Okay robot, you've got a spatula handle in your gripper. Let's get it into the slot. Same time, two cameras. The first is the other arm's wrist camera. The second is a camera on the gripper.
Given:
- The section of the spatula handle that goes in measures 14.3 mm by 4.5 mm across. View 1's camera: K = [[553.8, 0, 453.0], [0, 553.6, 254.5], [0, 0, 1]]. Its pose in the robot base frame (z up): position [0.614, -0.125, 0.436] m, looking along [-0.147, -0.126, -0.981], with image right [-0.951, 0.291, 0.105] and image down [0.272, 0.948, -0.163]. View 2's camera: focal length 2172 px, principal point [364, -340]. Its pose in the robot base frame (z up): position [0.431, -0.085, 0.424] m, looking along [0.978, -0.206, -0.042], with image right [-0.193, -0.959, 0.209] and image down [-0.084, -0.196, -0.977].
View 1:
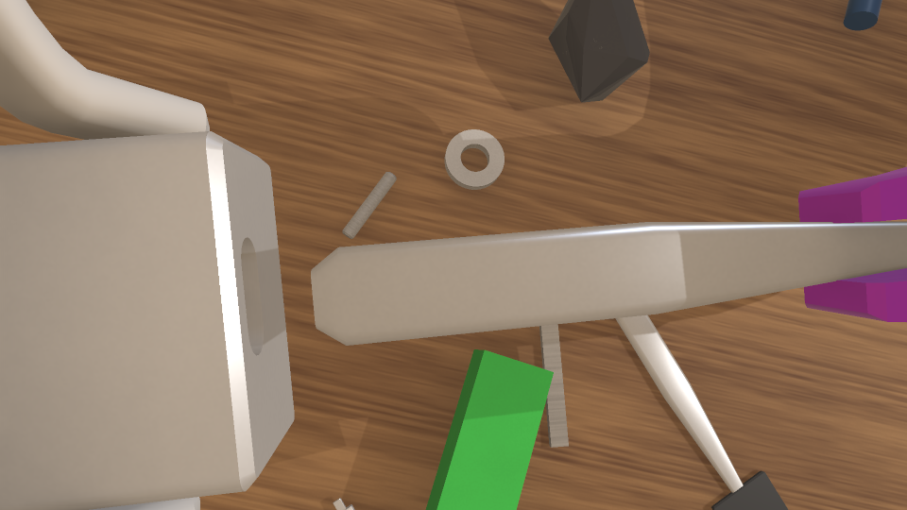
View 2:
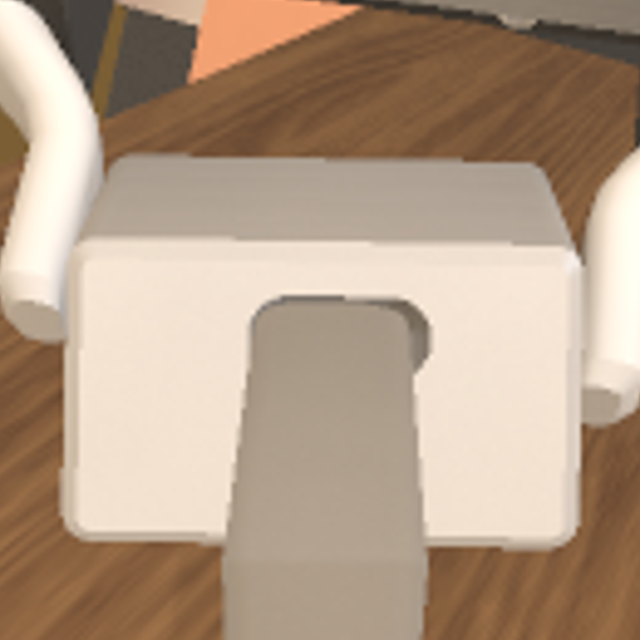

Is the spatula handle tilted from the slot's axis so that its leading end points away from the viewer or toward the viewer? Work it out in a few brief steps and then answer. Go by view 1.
If it were straight, the spatula handle would be seen about 80° from end-on
It's seen about 82° from end-on
Its tail end leans 82 - 80 = 2° away from the viewer, so its leading end points toward the viewer
=> Toward

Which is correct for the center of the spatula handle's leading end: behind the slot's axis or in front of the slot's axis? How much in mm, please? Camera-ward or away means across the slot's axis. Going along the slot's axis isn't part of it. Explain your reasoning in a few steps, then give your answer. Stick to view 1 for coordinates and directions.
View 1: leading end at [314, 299], slot at [252, 296]
View 2: leading end at [331, 317], slot at [339, 338]
Let g be the gap along the axis, d the offset away from view 1's camera, and s the offset downward in view 1
s ≈ 1.2 mm
In view 1 it looks 8.2 mm out along the axis: 0.96 g + 0.27 d = 8.2
In view 2 it looks -1.9 mm out along the axis: 0.3 g + 0.95 d - 0.1 s = -1.9
Solving: g = 10.0 mm, d = -5.0 mm
=> In front, 5.0 mm

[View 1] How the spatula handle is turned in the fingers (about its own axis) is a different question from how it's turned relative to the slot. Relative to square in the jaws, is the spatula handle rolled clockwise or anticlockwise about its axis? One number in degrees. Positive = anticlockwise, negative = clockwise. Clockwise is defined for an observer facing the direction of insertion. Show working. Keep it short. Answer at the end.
Across its leading end, its midline runs from [311, 269] to [316, 328]
Square in the fingers, that would run from [311, 269] to [316, 328]
So it's rolled about 0°
=> 0
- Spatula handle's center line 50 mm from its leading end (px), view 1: [645, 268]
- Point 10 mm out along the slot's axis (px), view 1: [319, 290]
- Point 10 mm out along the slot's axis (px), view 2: [339, 372]
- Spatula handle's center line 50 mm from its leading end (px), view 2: [325, 560]
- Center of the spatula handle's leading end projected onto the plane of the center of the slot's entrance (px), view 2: [332, 286]
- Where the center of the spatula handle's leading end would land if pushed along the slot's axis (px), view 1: [243, 305]
